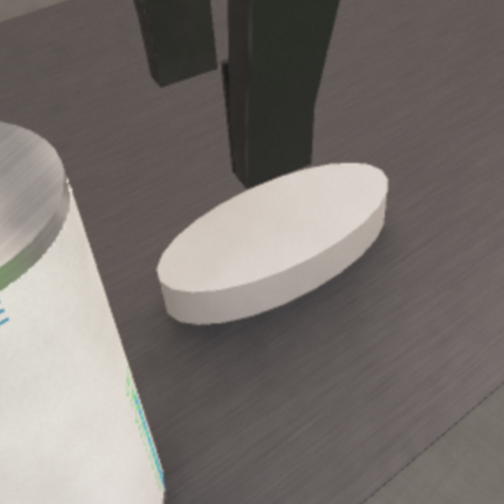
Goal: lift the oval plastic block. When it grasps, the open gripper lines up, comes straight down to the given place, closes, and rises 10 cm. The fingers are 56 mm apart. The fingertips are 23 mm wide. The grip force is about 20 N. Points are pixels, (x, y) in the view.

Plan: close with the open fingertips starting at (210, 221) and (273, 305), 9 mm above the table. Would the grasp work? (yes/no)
yes
